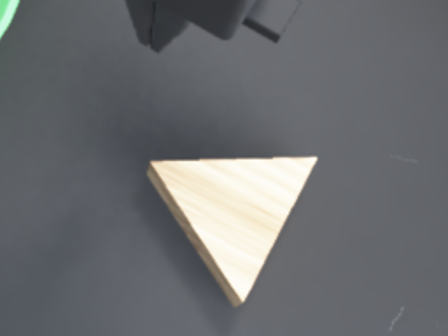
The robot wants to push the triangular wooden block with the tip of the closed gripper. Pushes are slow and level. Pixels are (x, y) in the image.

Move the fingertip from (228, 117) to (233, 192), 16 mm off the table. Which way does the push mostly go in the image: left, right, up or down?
down

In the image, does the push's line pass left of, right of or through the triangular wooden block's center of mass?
Through it

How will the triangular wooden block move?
It slides along with almost no turn.
